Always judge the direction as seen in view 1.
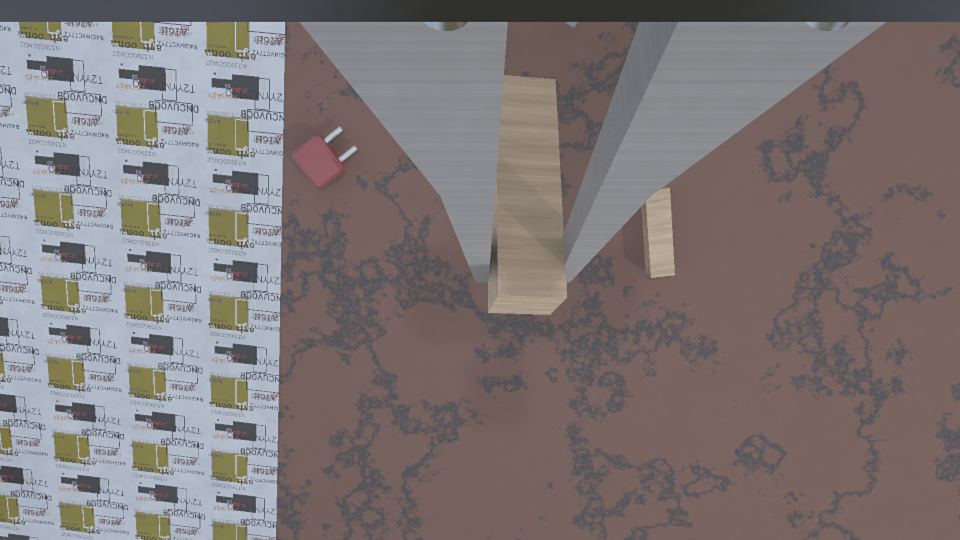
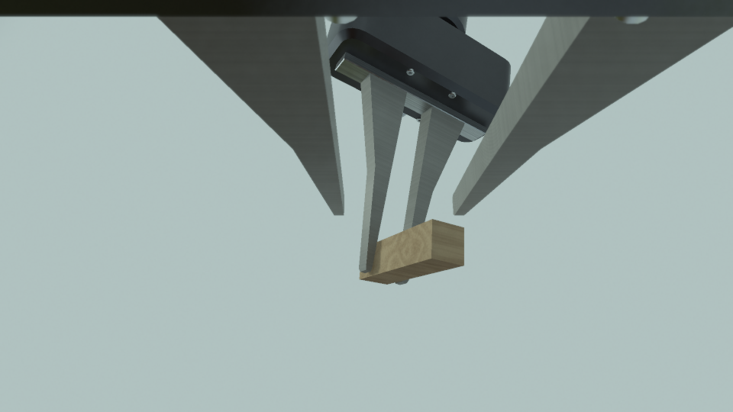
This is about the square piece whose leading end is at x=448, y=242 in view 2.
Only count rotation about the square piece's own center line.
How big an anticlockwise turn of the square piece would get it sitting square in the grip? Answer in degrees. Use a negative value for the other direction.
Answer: 7.1
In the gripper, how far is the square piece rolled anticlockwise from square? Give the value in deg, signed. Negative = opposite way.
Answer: -7.1
